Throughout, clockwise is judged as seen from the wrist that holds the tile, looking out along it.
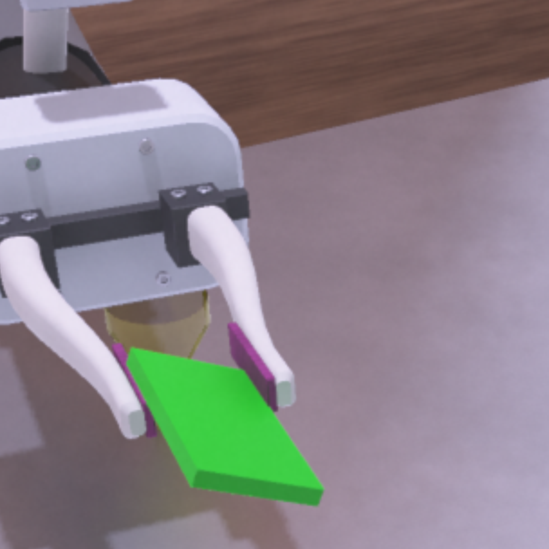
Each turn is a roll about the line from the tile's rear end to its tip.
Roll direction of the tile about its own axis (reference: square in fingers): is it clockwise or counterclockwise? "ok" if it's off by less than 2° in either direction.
Counterclockwise

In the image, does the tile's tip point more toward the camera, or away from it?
Toward
